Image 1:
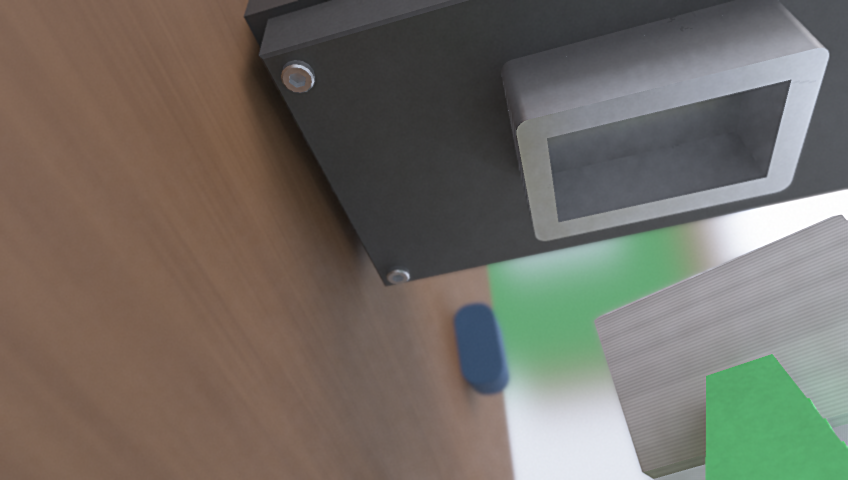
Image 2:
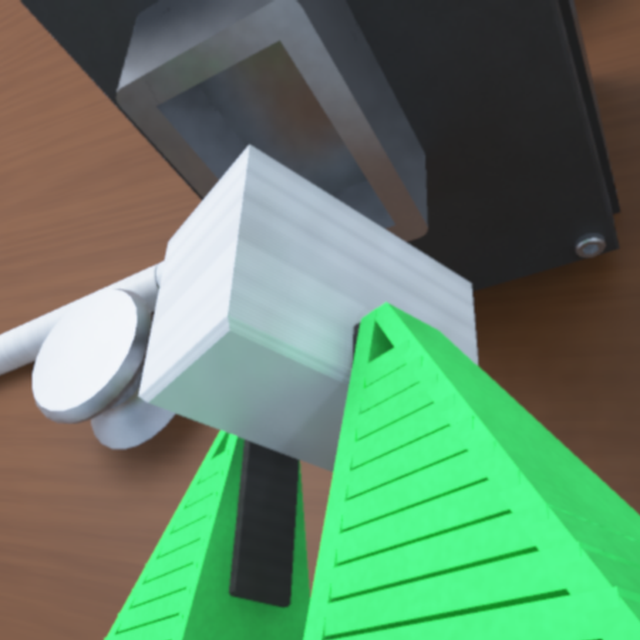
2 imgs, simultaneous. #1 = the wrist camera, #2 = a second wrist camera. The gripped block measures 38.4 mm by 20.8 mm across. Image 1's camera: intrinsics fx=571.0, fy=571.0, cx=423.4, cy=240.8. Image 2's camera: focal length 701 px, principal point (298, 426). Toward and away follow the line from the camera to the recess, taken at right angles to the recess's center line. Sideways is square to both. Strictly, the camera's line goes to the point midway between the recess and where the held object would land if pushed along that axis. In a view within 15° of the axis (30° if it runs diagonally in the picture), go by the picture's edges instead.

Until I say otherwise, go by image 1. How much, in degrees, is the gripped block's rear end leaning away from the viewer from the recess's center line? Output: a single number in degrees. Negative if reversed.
1
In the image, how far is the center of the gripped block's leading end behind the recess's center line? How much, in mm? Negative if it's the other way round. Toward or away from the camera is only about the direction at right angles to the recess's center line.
10
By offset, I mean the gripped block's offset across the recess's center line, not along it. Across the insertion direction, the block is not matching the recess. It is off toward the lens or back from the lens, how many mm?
Back from the lens, 10 mm.
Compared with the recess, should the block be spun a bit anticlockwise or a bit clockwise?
clockwise
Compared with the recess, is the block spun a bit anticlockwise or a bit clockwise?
anticlockwise
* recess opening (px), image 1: (662, 158)
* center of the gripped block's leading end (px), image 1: (723, 295)
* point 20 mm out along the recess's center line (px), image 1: (703, 240)
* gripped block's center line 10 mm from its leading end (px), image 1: (750, 347)
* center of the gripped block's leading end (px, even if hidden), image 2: (323, 258)
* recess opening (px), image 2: (285, 170)
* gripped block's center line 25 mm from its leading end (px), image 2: (315, 408)
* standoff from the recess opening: 25 mm
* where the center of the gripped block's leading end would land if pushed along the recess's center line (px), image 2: (329, 137)
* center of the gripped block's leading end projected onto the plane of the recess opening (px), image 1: (672, 192)
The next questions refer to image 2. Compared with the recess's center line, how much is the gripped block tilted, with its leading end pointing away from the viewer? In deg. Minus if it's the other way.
1
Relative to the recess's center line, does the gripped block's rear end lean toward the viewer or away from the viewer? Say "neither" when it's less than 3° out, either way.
neither
